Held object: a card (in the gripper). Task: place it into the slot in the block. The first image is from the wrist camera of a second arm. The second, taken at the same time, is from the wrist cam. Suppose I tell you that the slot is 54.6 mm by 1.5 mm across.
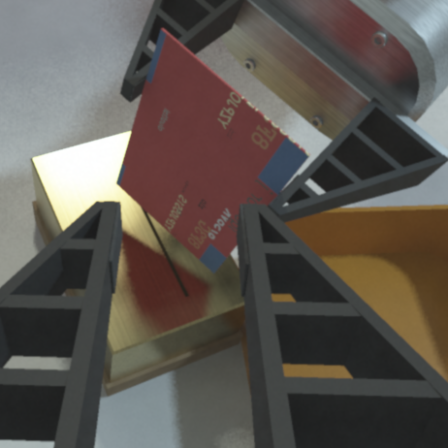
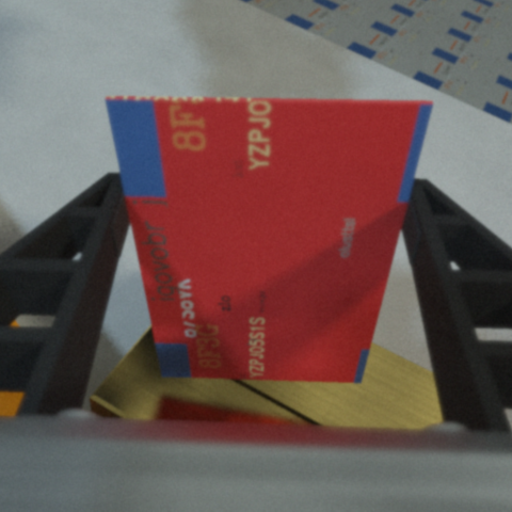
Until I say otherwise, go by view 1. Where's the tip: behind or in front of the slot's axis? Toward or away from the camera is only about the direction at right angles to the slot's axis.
Behind
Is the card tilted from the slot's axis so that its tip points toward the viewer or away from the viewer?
Away
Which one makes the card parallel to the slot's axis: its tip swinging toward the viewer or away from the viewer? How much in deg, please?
Toward, 4°
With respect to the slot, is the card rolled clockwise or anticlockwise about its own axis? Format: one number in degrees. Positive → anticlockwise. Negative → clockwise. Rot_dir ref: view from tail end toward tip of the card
25
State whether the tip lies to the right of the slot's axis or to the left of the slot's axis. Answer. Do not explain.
Right
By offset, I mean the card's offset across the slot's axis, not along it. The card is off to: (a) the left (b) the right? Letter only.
b
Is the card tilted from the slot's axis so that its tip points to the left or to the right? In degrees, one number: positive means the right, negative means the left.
-7
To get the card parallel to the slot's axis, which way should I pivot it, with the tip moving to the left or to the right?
Right
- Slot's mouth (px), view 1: [159, 240]
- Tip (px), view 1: [164, 227]
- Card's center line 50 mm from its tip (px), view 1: [198, 161]
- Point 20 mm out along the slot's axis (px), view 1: [164, 214]
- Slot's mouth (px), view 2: [257, 391]
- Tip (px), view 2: [261, 379]
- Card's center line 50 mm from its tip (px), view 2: [264, 251]
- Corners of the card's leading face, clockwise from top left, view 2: [167, 374], [355, 380], [356, 383], [167, 377]
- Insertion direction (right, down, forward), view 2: [-0.14, 0.72, 0.68]
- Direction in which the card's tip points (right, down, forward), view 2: [0.01, 0.73, 0.68]
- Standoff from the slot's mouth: 9 mm
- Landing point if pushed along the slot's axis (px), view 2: [255, 396]
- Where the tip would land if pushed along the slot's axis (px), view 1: [162, 239]
